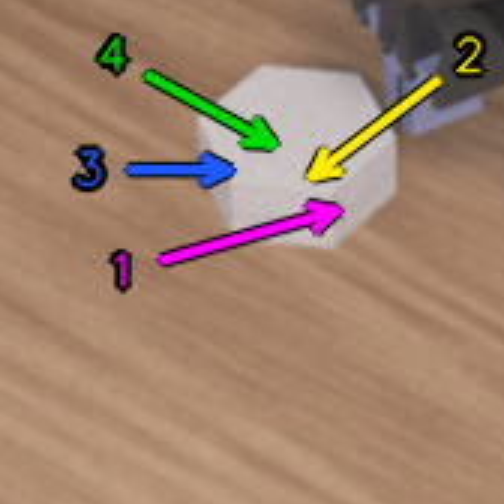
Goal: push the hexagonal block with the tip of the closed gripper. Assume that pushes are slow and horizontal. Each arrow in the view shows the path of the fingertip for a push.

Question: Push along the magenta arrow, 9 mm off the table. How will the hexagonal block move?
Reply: It slides, and turns counterclockwise by about 40° (seen from above).
